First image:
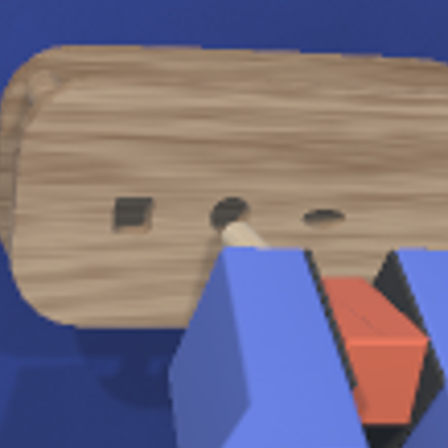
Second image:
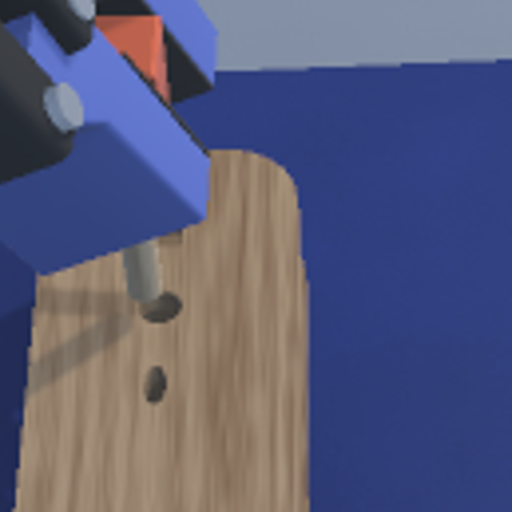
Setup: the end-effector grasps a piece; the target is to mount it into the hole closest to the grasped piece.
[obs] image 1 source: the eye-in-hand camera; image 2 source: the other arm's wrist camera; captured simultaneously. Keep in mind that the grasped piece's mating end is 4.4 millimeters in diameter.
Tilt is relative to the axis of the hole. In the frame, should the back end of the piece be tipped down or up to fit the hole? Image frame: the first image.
down
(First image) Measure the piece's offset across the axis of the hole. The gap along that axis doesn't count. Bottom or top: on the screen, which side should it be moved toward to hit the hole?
top
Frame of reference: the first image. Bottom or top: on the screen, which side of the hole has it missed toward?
bottom
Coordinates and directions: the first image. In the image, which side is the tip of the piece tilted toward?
Left
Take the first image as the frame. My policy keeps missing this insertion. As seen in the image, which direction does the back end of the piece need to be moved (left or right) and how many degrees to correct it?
Left, 4 degrees
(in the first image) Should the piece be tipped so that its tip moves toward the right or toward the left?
Its tip should move toward the right.
